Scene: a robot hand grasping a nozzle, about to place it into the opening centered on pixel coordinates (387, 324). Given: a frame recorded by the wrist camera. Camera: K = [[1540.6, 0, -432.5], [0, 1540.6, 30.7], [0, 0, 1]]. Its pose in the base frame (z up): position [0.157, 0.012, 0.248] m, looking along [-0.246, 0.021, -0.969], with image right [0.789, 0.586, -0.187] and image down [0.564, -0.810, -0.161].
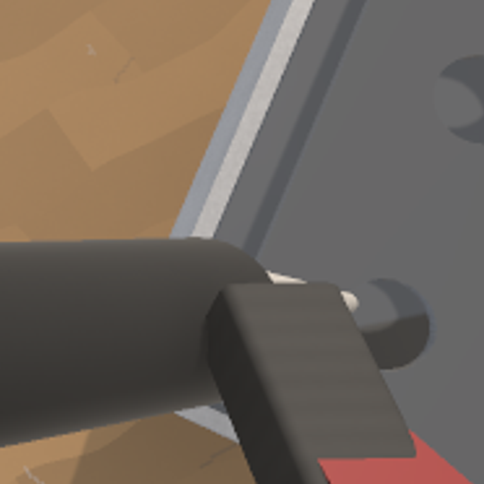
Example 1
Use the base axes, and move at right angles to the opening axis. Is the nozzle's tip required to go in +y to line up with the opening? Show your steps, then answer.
Move right ≈ 18.8 mm, along [0.80, 0.60, 0.00]
Move down in the image ≈ 3.4 mm, along [0.60, -0.80, 0.00]
y: 18.8 × 0.6 + 3.4 × -0.8 = 8.6 mm
Final answer: Yes

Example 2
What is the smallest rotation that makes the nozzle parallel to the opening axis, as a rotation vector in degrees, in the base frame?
[-22, 27, 0]

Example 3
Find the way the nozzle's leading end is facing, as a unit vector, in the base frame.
[0.44, 0.37, -0.82]

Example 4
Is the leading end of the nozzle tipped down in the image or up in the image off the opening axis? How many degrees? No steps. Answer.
Up, 2°

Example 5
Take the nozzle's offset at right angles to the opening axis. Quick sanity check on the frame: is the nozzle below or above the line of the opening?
Above

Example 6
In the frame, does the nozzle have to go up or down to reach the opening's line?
It has to go down in the frame.

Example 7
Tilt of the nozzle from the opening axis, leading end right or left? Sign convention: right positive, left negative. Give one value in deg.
35

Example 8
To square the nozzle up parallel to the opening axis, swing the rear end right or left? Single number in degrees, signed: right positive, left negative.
35

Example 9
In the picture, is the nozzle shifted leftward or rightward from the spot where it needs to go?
It's shifted leftward.

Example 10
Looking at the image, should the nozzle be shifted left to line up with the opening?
No
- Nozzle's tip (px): (346, 303)
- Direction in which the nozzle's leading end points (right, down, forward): [0.71, 0.08, 0.70]
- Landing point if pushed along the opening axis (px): (241, 299)
